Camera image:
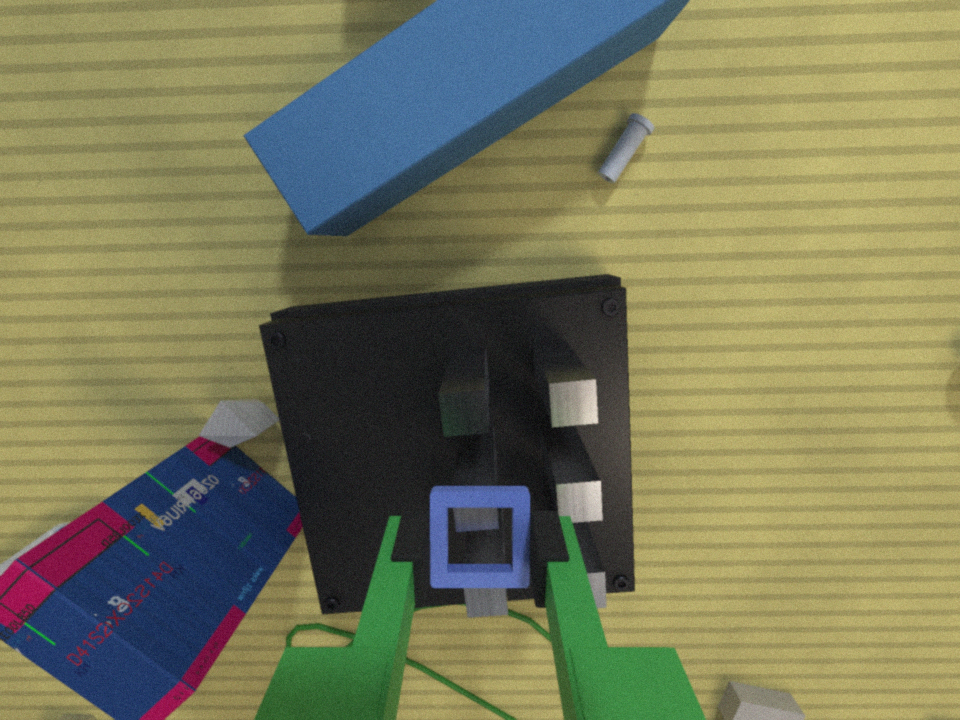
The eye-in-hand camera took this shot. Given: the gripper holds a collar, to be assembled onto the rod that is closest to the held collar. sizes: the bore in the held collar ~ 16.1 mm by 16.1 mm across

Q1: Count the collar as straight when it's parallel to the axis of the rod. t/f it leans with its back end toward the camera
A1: true

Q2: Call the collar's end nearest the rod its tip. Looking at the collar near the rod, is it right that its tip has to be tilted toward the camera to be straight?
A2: Yes

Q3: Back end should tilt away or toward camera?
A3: away

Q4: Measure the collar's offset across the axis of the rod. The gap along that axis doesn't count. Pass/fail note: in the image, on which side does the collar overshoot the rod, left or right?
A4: Right

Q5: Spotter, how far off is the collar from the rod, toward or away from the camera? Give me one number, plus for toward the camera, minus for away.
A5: -3.3 mm

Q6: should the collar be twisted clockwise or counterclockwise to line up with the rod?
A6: counterclockwise

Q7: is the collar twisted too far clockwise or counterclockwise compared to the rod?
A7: clockwise

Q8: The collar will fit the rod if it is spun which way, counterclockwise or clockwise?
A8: counterclockwise
